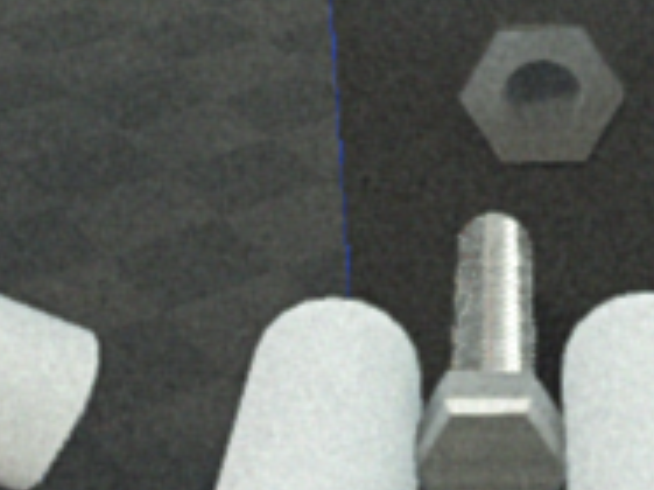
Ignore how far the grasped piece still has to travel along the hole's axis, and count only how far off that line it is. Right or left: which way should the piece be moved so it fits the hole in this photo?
right

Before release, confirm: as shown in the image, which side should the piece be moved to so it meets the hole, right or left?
Right

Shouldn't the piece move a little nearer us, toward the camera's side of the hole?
Yes

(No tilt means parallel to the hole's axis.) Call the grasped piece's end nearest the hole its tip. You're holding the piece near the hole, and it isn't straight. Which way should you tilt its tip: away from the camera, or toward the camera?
toward

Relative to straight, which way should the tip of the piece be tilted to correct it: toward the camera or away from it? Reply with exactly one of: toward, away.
toward

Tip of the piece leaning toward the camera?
No
